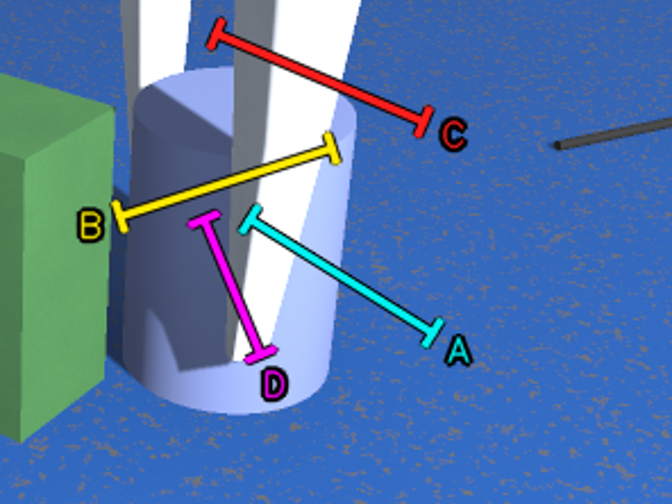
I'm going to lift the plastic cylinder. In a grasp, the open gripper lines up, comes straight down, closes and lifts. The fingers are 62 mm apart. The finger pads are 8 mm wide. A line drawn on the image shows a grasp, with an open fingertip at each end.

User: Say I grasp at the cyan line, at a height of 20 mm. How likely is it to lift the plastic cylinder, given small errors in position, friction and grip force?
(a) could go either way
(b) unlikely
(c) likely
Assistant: b
